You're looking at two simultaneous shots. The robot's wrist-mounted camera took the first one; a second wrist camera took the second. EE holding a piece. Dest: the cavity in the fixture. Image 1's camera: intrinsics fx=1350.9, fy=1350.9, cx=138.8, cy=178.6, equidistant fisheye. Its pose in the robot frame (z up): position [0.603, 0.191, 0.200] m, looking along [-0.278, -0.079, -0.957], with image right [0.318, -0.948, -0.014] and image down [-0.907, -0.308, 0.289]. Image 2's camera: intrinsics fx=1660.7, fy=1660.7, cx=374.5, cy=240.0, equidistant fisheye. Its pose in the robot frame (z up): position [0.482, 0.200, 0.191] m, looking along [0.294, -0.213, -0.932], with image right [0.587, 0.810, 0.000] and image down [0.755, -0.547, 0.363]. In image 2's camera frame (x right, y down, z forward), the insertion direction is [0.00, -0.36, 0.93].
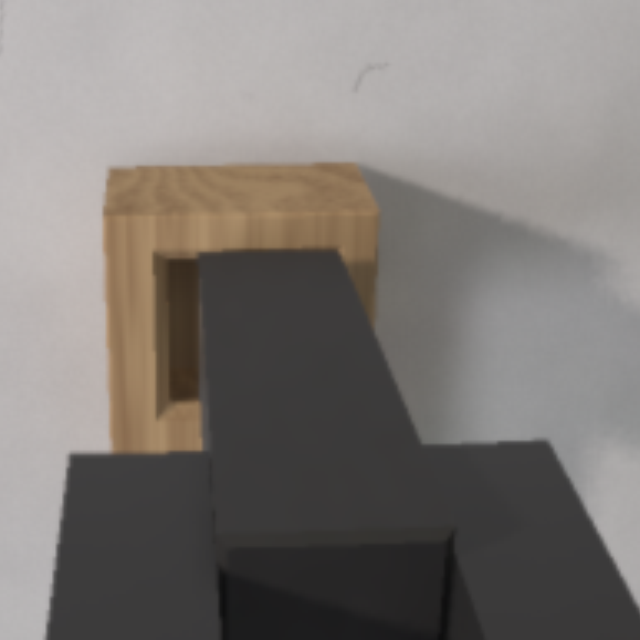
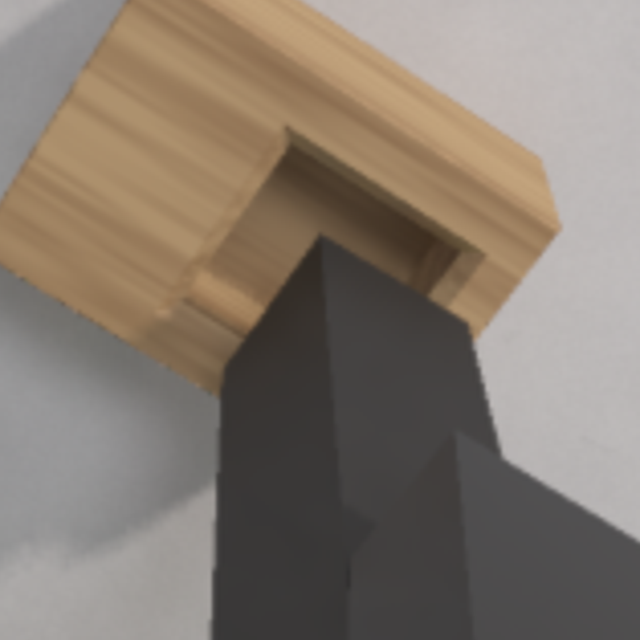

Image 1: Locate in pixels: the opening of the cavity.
[247, 336]
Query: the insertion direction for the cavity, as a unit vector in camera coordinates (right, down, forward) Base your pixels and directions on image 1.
[0.01, -0.29, 0.96]
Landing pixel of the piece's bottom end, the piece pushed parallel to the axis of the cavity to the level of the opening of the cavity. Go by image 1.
[265, 303]
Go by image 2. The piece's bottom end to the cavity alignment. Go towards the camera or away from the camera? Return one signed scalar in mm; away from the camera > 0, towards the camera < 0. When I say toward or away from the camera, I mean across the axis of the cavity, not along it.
-4.7
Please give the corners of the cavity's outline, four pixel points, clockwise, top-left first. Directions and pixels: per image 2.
[289, 148], [462, 258], [347, 411], [179, 308]
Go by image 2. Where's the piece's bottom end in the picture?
[344, 342]
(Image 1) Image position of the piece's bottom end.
[267, 316]
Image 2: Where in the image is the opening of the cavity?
[319, 284]
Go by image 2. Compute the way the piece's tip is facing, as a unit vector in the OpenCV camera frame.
[-0.06, -0.39, 0.92]
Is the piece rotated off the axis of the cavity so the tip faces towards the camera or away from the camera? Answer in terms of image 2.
Towards
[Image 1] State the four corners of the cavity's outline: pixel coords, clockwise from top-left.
[167, 264], [328, 260], [323, 404], [170, 408]
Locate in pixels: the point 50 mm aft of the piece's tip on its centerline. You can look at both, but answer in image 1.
[300, 472]
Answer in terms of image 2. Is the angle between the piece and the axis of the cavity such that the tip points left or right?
Left
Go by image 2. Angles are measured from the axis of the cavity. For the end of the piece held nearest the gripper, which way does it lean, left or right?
right
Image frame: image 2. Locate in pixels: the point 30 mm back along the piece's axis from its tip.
[359, 489]
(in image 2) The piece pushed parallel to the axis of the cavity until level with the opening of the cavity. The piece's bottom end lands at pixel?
[345, 324]
